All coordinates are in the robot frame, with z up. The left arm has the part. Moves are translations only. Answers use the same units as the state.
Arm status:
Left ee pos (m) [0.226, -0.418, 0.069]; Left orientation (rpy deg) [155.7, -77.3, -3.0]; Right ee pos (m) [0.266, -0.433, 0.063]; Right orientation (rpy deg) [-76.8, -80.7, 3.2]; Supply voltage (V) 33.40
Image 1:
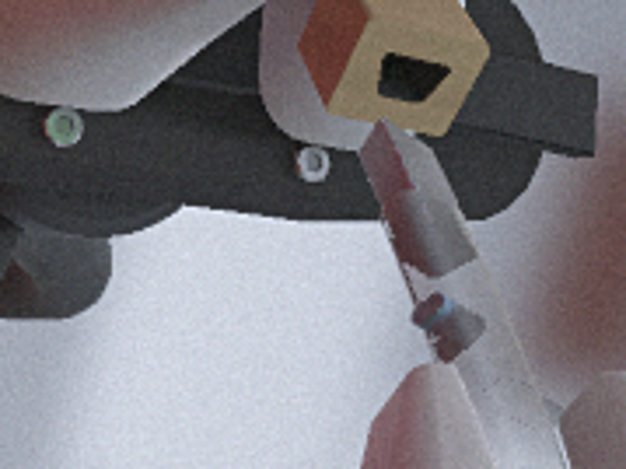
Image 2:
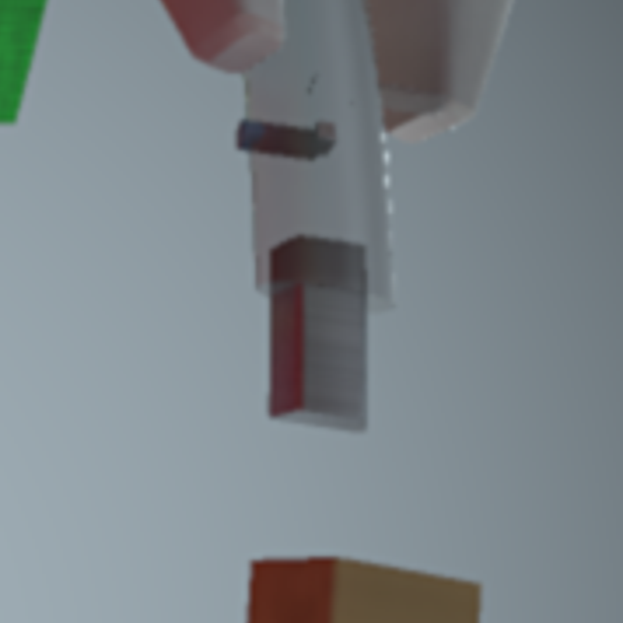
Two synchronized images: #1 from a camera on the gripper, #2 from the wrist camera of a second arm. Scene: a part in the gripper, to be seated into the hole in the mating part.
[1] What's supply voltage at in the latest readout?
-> 33.40 V

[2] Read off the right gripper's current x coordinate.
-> 0.266 m

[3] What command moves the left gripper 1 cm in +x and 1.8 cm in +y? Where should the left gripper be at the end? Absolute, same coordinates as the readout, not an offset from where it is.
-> [0.236, -0.400, 0.069]
